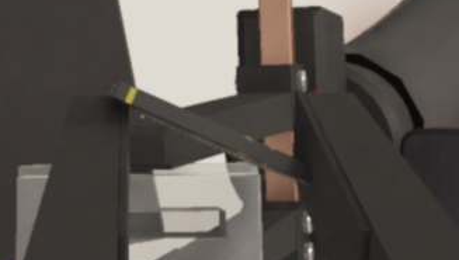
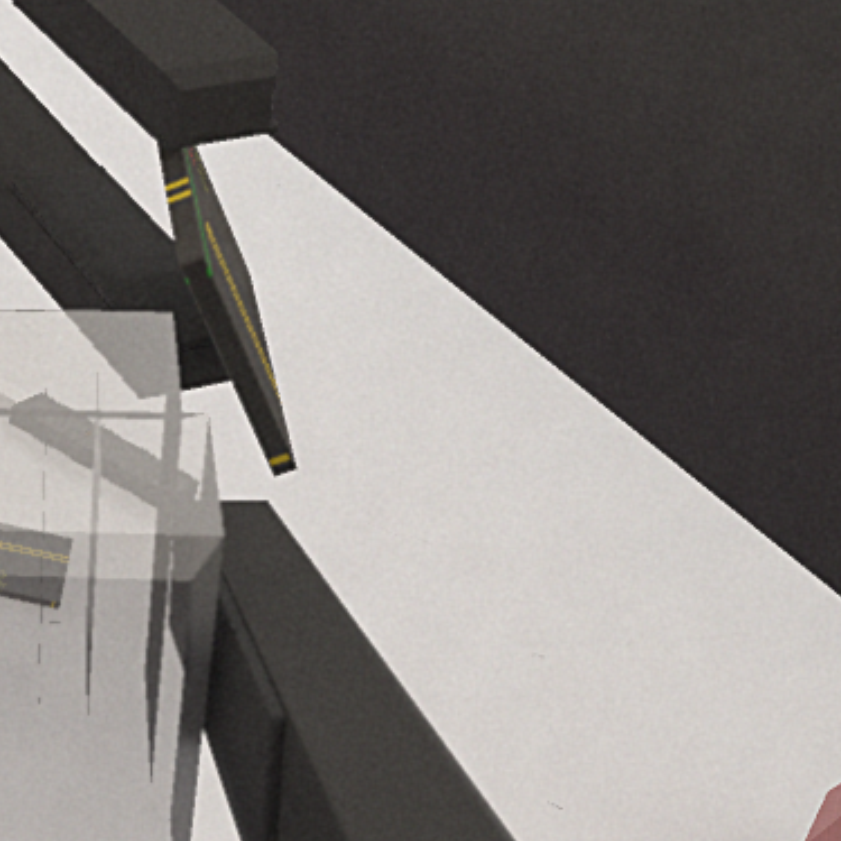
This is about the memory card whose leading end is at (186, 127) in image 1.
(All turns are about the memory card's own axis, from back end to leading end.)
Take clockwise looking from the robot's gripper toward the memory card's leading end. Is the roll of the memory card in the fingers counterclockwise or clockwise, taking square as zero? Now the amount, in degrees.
24° clockwise
